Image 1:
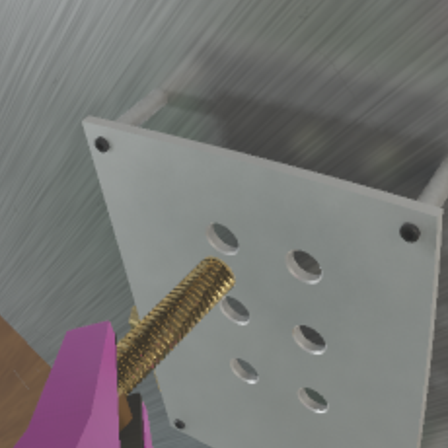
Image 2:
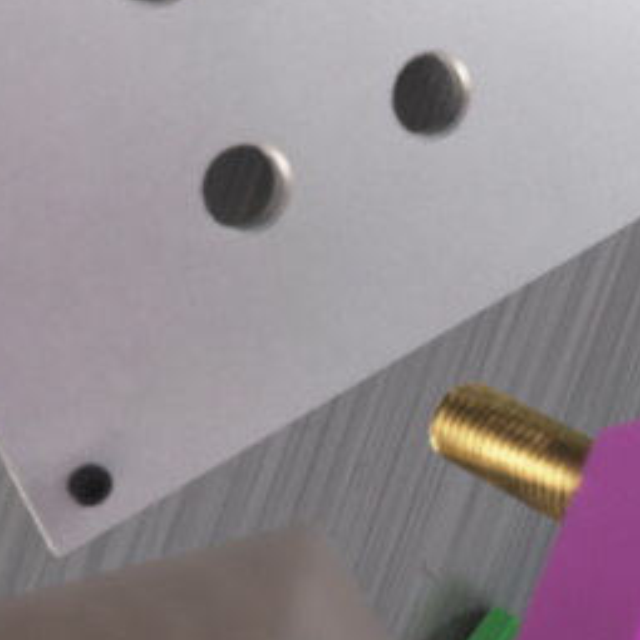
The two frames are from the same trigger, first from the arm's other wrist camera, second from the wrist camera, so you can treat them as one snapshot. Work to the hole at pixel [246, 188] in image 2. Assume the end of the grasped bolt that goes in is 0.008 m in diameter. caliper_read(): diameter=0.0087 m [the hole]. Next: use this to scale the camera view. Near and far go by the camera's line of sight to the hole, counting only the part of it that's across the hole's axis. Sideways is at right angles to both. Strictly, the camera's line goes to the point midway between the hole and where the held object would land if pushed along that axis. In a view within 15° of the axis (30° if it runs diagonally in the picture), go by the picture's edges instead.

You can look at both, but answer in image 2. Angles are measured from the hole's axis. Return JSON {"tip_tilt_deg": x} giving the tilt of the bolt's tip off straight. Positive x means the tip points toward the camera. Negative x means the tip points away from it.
{"tip_tilt_deg": 2}
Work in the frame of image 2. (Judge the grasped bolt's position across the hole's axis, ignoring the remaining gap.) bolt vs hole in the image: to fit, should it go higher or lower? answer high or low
high
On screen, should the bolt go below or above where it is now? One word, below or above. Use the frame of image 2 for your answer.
above
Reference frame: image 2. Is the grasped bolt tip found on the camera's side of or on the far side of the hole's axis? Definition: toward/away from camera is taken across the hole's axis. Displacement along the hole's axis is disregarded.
Far side
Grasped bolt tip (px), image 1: (219, 271)
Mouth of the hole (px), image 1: (303, 266)
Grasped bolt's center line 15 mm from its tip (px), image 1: (170, 321)
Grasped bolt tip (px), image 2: (463, 421)
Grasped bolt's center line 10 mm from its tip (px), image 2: (526, 454)
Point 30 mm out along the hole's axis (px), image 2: (398, 257)
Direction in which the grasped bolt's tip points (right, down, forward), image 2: [-0.66, -0.25, 0.71]
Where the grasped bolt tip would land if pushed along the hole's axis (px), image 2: (330, 346)
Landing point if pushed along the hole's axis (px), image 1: (288, 194)
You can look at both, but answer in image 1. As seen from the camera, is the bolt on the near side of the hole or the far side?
near
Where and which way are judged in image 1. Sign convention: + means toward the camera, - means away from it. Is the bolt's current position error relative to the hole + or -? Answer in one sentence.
The error is +.
